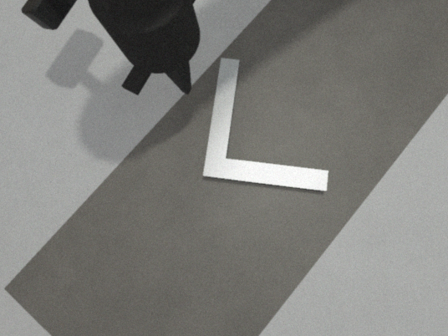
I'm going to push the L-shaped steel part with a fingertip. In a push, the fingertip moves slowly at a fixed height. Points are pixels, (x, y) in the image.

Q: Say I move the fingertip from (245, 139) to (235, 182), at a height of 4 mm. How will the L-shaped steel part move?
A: It slides along with almost no turn.
